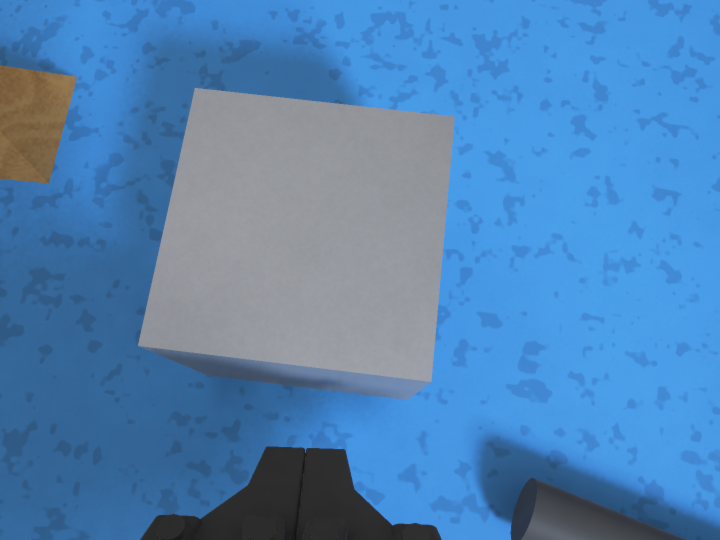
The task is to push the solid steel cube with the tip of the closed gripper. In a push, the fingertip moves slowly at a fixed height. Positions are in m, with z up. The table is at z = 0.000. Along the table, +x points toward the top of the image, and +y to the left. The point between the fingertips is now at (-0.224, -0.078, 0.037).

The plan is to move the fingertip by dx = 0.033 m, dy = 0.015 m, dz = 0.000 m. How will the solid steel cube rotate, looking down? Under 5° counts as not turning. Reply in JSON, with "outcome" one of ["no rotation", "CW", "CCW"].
{"outcome": "CW"}

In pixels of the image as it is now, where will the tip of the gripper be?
(240, 320)

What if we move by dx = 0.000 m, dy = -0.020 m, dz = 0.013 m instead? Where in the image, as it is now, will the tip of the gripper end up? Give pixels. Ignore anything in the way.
(411, 483)
